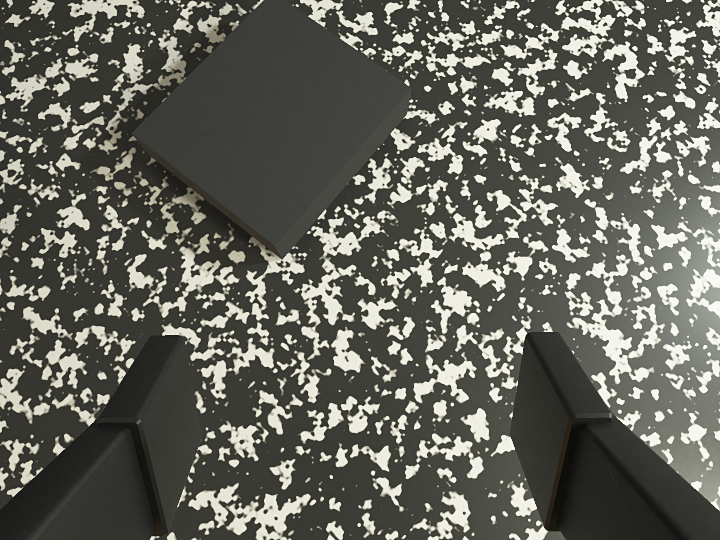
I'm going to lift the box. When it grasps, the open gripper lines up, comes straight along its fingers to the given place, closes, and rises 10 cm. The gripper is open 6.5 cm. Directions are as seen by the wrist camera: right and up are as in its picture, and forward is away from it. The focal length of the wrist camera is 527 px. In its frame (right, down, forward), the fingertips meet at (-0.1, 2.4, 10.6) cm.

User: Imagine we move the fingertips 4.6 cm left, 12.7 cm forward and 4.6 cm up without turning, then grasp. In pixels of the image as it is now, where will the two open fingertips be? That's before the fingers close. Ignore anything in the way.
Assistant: (180, 220) and (327, 220)

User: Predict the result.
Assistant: It slips out of the fingers as they lift.

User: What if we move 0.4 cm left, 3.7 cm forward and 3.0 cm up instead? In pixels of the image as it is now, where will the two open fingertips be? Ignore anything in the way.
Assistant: (222, 247) and (460, 246)

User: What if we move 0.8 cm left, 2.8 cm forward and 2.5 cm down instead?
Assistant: (197, 459) and (451, 457)

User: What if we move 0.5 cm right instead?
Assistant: (217, 389) and (539, 386)

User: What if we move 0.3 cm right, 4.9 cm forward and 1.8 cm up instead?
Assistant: (256, 290) and (475, 289)

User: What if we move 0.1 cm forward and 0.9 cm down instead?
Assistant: (195, 431) and (515, 428)
